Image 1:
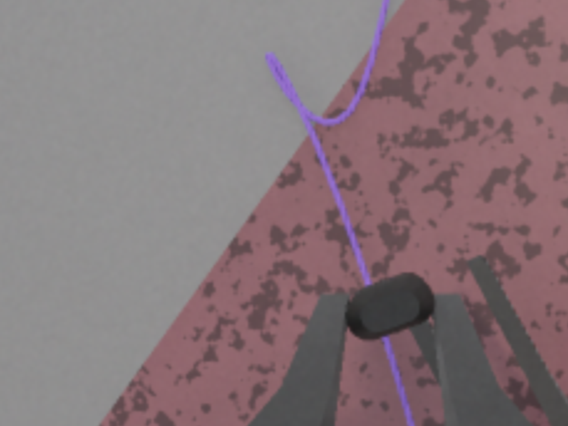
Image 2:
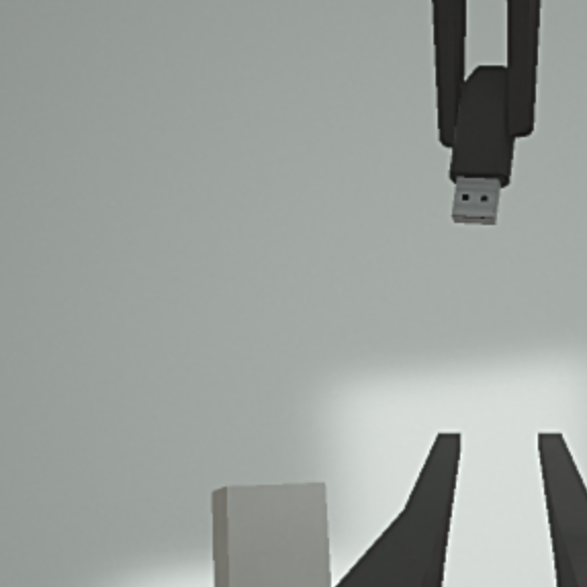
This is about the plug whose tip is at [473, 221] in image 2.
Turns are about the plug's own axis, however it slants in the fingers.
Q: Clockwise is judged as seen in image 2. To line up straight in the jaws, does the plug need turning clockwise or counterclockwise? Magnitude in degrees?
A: Counterclockwise, 19 degrees
